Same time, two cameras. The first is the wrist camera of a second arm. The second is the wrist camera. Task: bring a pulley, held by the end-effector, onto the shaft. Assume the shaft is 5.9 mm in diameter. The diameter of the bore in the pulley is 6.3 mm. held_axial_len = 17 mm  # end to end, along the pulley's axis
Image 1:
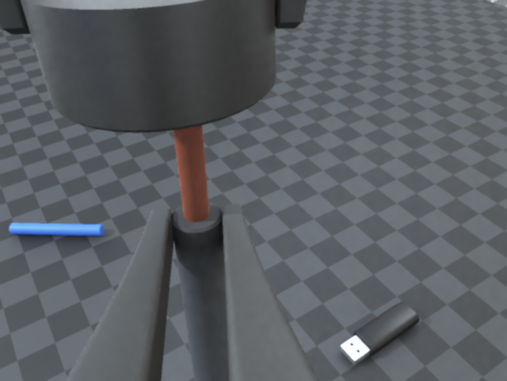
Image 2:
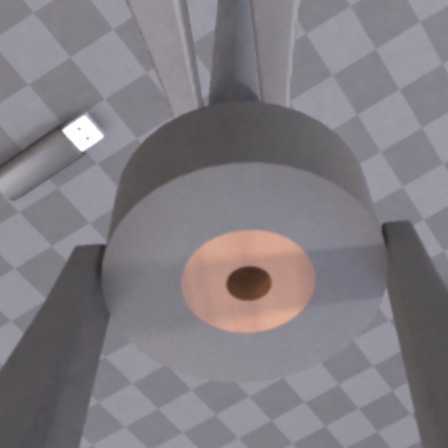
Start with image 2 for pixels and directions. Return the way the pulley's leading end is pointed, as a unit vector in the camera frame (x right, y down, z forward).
[-0.14, -0.56, 0.81]
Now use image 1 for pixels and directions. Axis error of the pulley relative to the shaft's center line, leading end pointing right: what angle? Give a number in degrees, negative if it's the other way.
1
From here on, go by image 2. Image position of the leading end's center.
(245, 211)
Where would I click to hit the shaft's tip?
(233, 200)
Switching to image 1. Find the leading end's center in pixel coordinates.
(166, 84)
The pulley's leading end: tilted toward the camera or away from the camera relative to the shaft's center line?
Toward
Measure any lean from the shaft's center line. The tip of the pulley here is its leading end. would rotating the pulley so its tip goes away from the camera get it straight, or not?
yes
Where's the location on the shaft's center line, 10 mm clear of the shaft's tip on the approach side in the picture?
(182, 78)
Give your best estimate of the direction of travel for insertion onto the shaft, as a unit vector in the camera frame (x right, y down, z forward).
[0.01, 0.81, 0.58]
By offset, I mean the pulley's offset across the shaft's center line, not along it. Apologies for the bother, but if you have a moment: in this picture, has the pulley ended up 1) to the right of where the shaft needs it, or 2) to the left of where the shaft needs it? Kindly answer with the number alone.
2
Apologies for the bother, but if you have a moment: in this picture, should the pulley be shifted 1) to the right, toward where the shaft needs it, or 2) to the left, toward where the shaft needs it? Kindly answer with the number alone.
1
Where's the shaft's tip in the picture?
(187, 125)
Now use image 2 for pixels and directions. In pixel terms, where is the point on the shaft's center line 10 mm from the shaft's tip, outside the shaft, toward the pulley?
(233, 233)
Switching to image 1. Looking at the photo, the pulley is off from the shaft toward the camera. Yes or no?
Yes
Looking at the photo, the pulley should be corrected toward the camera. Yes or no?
No
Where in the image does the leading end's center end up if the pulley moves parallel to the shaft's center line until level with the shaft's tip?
(173, 138)
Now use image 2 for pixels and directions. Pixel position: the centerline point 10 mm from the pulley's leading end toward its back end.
(247, 250)
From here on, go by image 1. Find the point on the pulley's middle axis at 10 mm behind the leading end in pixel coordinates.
(158, 26)
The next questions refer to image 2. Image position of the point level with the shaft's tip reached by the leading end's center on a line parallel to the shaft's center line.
(245, 175)
